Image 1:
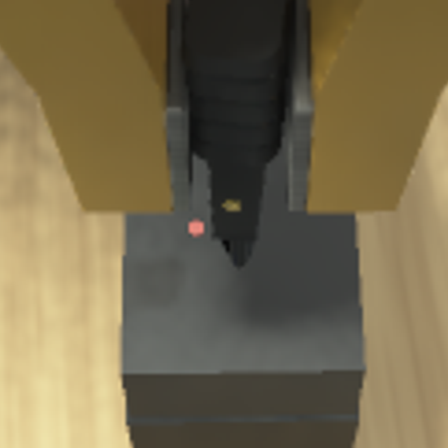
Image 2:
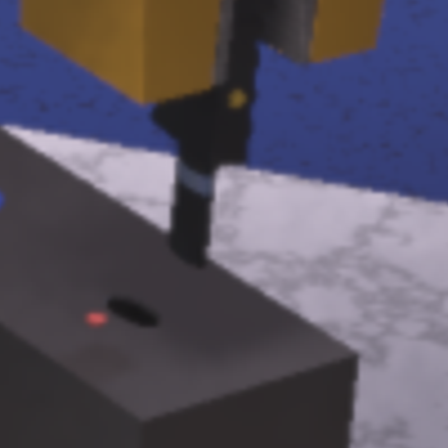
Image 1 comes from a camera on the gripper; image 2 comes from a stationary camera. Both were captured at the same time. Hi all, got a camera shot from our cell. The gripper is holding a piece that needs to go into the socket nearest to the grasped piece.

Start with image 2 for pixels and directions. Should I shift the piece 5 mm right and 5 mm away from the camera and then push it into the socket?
No. That move goes the wrong way. Roll the piece 8.1 degrees counterclockwise, as seen from its back end. Move the piece 5 mm left and 5 mm away from the camera. Then slide it straight in.
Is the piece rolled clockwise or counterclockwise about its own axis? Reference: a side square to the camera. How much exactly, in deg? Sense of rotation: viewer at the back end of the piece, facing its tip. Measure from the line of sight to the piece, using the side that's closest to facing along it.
Can't tell exactly from this view: probably between 22.0 degrees counterclockwise and 55.0 degrees counterclockwise. I'd look again from closer, or from another side.
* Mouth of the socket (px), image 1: [235, 228]
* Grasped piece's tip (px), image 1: [242, 243]
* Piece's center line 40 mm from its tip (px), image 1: [238, 55]
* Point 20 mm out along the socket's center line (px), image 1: [234, 147]
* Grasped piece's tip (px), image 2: [187, 254]
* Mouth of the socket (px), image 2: [132, 310]
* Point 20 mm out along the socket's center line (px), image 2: [147, 145]
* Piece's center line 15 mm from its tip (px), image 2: [200, 129]
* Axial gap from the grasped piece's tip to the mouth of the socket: 10 mm
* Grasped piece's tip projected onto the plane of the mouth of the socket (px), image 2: [179, 336]
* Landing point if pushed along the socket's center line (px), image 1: [242, 279]
